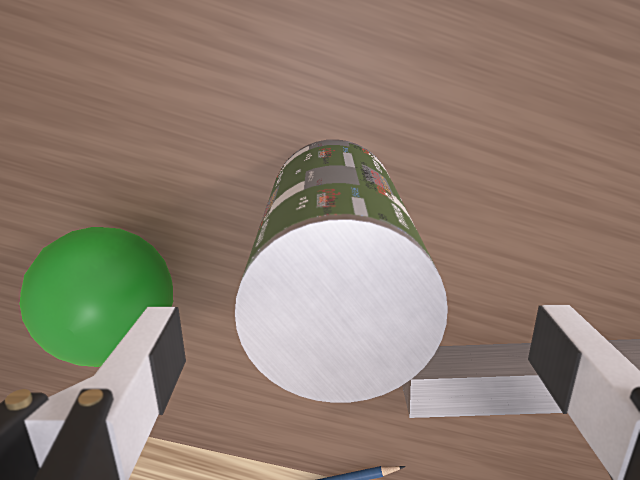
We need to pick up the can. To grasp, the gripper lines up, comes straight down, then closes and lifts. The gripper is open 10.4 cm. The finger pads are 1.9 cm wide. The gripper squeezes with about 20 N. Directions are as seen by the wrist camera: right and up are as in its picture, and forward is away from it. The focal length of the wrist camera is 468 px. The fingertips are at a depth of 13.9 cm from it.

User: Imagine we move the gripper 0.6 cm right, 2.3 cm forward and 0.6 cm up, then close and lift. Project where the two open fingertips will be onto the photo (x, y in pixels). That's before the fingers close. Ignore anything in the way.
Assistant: (219, 303) and (519, 302)

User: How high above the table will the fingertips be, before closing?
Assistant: 10.6 cm

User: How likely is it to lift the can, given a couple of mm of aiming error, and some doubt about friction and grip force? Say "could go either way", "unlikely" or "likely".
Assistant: likely
